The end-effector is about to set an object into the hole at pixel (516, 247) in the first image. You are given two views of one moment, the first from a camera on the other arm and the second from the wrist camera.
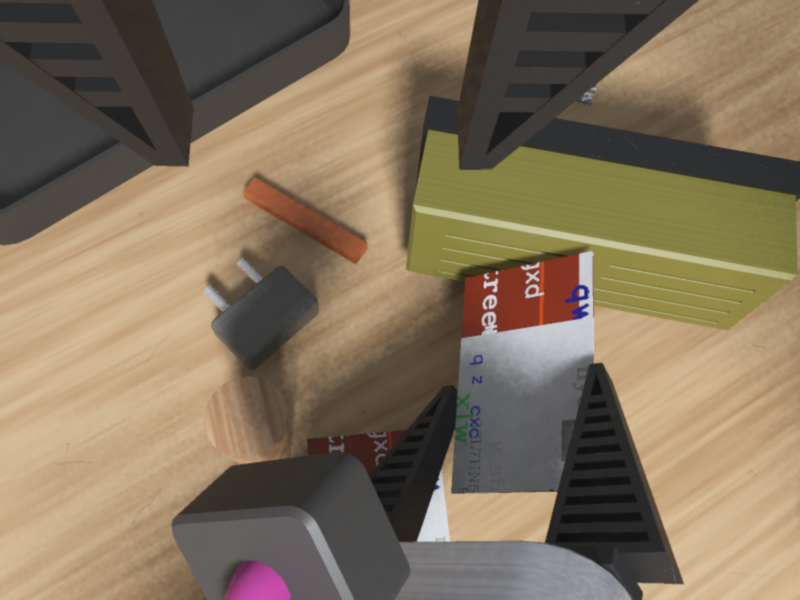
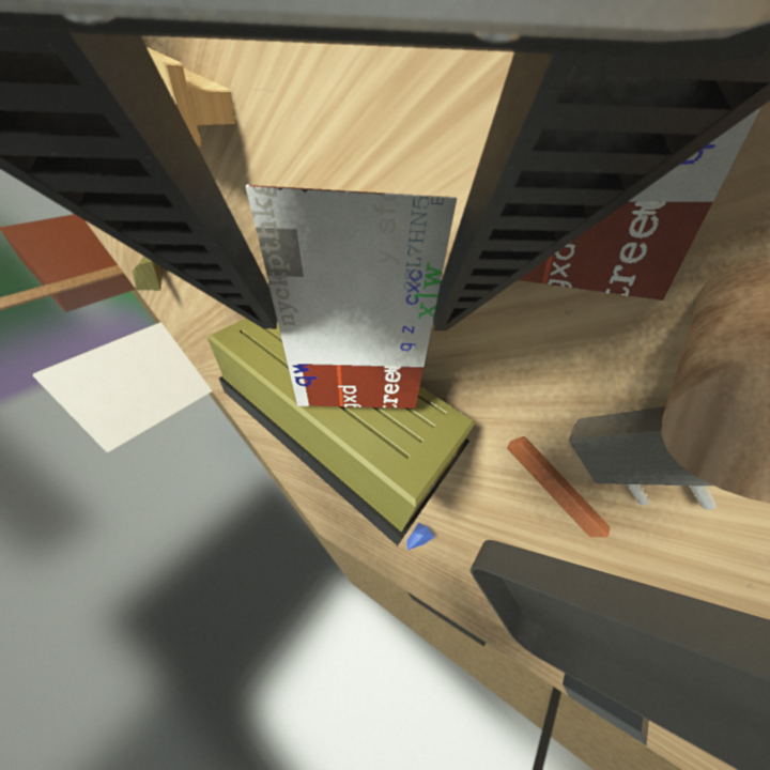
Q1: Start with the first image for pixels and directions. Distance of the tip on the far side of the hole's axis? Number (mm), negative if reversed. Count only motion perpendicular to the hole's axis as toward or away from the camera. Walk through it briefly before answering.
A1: The first image: tip at (526, 265), hole at (516, 247)
The second image: tip at (357, 406), hole at (361, 421)
Let g be the gap along the axis, d the offset away from the first image's camera, and s the offset to the right in the first image
s ≈ 4.4 mm
In the first image it looks 6.2 mm out along the axis: 0.88 g + 0.48 d = 6.2
In the second image it looks -2.7 mm across the axis (right is positive): 0.47 d - 0.88 s = -2.7
Solving: g = 5.7 mm, d = 2.5 mm
Final answer: 2.5
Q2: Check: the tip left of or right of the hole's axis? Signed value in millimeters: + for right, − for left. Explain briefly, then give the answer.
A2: Tip at (526, 265), hole at (516, 247)
Gap along the axis ≈ 5.7 mm
Pushed straight in, it lands at (527, 252)
Its miss has a component of 11.6 px right
Scale that way ≈ 2.63 px/mm
Offset = 11.6 / 2.63 = 4.4 mm
Final answer: 4.4
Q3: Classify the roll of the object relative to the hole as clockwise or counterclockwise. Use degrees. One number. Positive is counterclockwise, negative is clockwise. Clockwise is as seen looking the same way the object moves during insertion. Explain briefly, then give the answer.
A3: Across its tip, its midline runs from (469, 277) to (589, 251)
Matched to the hole, that would run from (459, 258) to (592, 272)
So it's rolled about 39° counterclockwise
Final answer: 39
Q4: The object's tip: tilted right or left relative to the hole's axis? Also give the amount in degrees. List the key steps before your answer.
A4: Tip at (526, 265)
50 mm back along its center line: (521, 390)
If it were straight, that would be at (509, 388)
The difference has a component of 12.3 px right
At about 2.84 px/mm, that's 12.3 / 2.84 = 4.3 mm
Its rear end leans asin(4.3 / 50) = 5° that way, so its tip points left
Final answer: Left, 5°
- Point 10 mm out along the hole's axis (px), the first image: (513, 271)
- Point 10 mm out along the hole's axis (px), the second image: (362, 409)
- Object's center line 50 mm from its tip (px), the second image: (355, 312)
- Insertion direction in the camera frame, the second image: [-0.13, 0.65, 0.75]
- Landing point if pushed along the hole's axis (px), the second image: (356, 413)
